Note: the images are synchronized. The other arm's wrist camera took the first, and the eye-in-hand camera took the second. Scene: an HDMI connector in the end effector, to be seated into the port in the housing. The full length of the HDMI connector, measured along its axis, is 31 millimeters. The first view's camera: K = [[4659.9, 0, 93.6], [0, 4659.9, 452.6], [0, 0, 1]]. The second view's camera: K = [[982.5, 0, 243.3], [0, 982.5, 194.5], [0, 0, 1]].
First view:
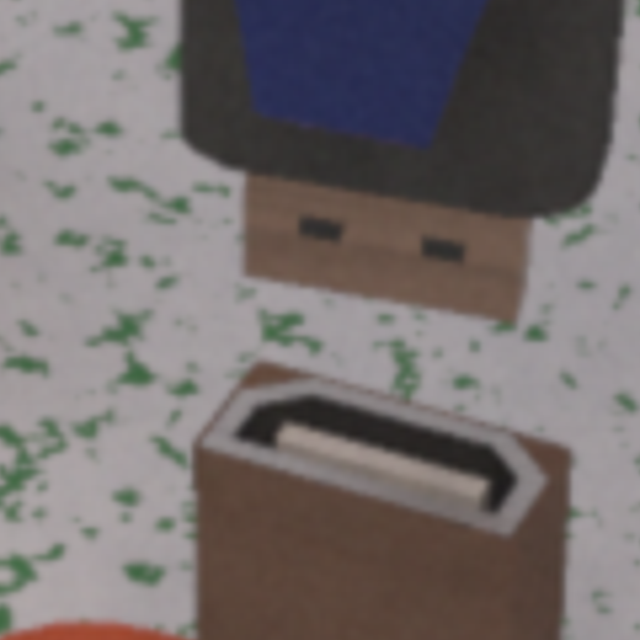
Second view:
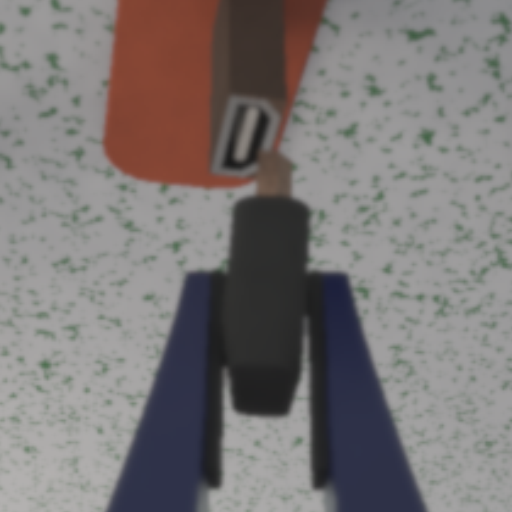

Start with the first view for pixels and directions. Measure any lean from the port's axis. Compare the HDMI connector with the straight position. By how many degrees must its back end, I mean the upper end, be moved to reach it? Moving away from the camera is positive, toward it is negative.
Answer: +5.0°
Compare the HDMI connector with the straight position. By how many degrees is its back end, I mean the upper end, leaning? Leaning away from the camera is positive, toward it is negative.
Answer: -5.0°
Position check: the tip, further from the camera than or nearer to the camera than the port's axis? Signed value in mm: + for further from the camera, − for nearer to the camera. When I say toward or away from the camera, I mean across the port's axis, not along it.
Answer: 4.0
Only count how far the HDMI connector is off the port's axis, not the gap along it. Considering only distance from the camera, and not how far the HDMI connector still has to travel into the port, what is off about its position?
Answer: It is too far from the camera
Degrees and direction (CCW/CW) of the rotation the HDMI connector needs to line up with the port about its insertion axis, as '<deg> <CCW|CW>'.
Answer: 11.4 CW
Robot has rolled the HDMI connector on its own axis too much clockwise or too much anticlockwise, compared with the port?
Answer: anticlockwise
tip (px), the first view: x=388, y=274
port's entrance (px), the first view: x=382, y=448
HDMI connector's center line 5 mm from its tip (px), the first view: x=392, y=199
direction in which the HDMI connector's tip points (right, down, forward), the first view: [0.01, 0.72, 0.69]
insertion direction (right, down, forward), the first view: [0.02, 0.78, 0.63]
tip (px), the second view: x=275, y=180
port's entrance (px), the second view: x=246, y=139
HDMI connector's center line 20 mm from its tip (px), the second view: x=266, y=312
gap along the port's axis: 7.9 mm
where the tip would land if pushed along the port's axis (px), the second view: x=274, y=135
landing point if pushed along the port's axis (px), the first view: x=385, y=399
